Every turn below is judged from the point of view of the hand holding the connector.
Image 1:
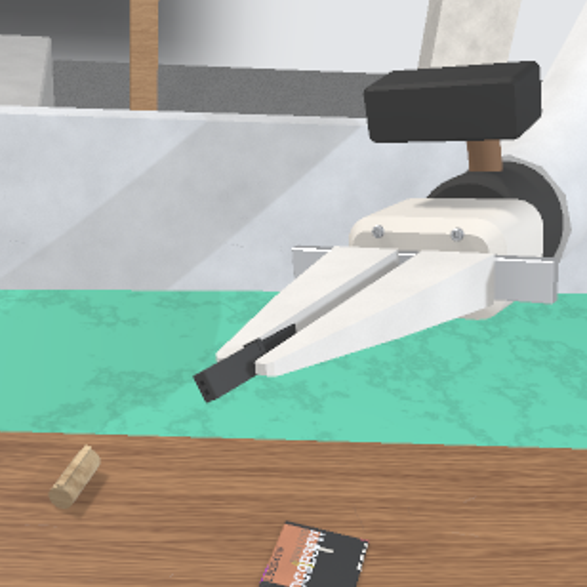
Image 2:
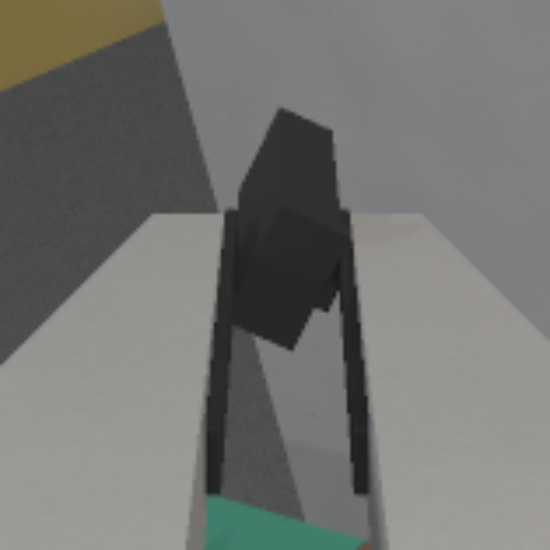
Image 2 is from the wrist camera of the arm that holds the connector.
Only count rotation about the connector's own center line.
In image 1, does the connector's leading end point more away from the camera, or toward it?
toward

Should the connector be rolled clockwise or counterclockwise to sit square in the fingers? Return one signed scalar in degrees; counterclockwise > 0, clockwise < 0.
25
